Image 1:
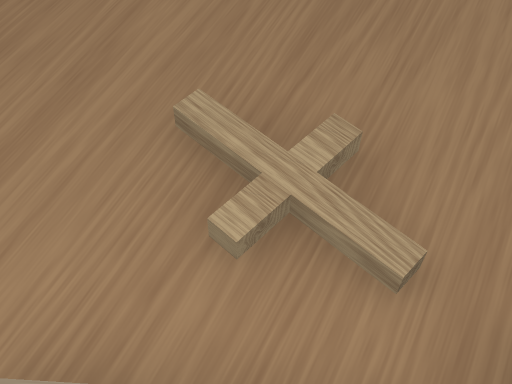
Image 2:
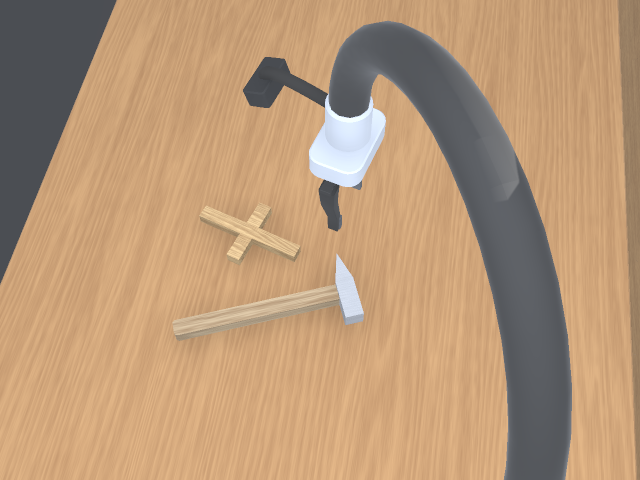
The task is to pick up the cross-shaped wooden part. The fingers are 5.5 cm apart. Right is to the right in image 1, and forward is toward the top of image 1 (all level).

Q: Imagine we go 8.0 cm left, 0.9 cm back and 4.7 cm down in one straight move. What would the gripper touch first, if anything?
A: The cross-shaped wooden part
